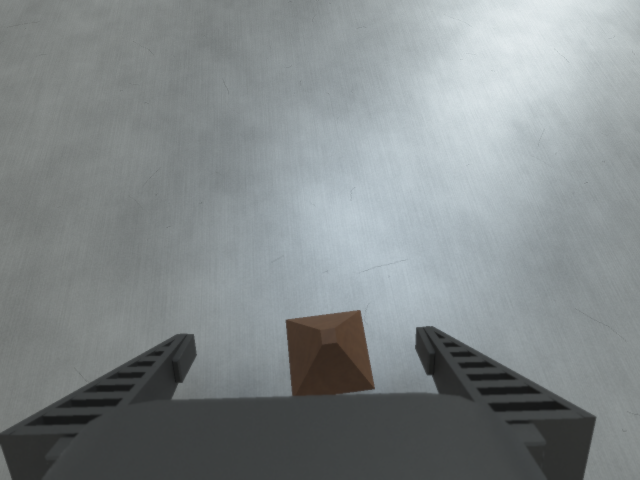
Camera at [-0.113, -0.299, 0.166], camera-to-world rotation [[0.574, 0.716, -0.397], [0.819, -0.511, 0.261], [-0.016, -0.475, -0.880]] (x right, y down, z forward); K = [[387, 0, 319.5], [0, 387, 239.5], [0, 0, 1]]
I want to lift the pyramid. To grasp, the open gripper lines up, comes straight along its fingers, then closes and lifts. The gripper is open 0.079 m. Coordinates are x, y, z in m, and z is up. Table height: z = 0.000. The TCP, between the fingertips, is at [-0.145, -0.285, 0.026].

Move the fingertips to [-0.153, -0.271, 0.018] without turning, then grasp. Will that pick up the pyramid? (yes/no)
no
